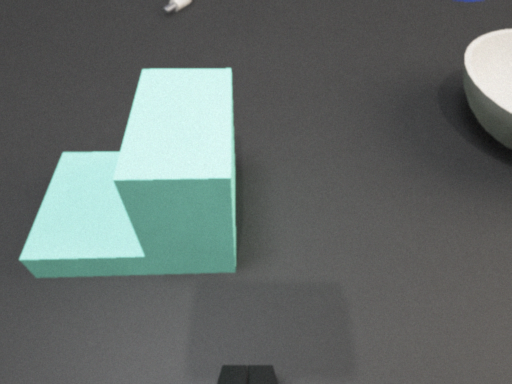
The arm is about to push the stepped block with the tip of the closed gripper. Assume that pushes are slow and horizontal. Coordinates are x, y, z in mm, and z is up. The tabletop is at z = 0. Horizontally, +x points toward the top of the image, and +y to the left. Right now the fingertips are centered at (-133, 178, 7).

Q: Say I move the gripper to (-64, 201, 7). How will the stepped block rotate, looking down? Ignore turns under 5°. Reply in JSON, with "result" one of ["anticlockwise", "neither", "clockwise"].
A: {"result": "anticlockwise"}
